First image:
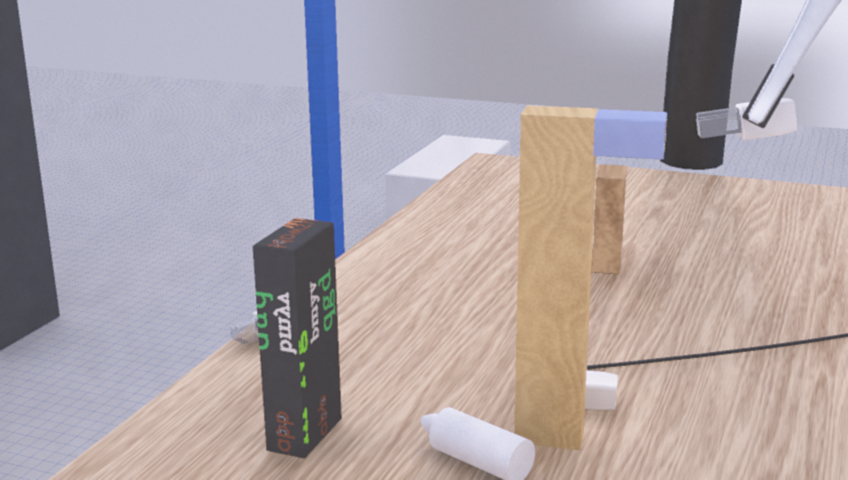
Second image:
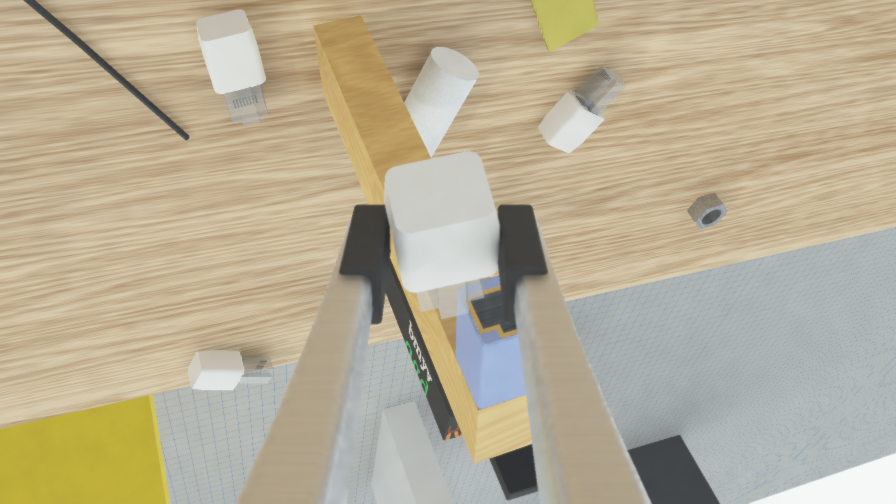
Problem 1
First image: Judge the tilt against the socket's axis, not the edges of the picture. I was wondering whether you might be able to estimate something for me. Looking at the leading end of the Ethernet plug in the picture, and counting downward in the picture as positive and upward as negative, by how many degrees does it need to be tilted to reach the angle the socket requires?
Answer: -11°
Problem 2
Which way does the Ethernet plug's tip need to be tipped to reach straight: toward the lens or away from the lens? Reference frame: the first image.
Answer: Away from the lens, by 4°.
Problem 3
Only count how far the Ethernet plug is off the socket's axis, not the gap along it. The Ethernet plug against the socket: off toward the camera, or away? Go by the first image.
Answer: away
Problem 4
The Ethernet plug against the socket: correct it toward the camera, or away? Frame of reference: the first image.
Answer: toward the camera
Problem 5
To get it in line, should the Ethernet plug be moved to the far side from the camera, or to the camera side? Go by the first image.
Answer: To the camera side, 12 mm.
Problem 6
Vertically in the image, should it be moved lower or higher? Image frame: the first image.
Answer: Lower
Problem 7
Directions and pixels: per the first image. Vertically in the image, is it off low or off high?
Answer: High
